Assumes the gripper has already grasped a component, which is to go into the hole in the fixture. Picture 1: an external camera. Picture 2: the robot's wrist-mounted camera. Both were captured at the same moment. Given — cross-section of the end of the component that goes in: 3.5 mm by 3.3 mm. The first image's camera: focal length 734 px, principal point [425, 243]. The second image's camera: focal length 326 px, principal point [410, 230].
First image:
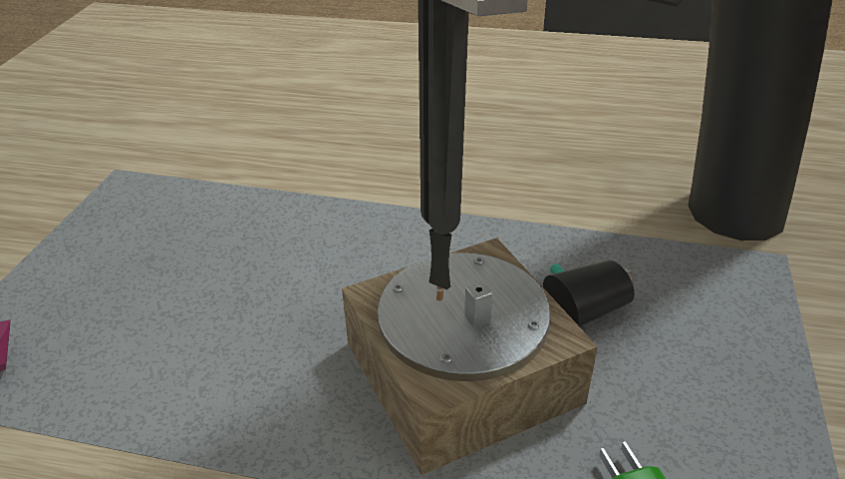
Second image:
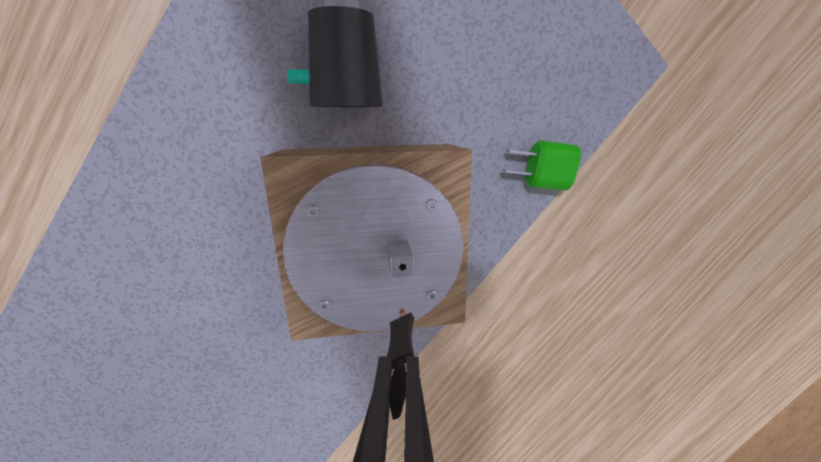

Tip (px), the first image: [439, 299]
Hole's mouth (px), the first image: [478, 289]
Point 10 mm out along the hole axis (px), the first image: [479, 275]
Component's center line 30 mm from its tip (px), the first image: [440, 247]
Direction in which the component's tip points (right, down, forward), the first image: [0.00, 0.87, 0.49]
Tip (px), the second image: [402, 311]
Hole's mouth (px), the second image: [402, 267]
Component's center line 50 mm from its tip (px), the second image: [398, 382]
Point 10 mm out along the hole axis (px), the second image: [405, 276]
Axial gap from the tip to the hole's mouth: 1.9 mm
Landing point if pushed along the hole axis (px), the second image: [402, 309]
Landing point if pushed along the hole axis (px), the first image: [439, 301]
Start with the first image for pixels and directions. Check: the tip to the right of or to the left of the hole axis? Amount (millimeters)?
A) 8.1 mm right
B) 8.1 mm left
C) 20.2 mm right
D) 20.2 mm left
D
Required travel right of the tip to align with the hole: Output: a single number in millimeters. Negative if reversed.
20.2
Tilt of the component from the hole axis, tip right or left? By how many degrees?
Left, 0.3°
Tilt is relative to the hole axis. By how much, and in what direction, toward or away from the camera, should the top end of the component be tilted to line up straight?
9.6° toward the camera
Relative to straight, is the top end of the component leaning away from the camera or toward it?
It leans 9.6 degrees away from the camera.
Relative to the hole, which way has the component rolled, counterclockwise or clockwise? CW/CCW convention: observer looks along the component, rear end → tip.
Counterclockwise
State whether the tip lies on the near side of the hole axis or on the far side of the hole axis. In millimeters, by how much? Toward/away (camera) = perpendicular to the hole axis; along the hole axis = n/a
Near side, 10.1 mm
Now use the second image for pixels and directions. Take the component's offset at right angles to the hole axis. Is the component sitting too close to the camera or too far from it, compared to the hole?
Too far
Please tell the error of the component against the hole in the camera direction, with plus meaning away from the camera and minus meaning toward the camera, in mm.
+22.0 mm
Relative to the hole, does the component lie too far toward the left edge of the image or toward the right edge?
It lies too far toward the left edge.
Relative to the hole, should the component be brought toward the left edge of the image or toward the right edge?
It should be brought toward the right edge.
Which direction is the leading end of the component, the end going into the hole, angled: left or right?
right
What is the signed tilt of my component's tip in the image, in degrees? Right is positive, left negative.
7.1°
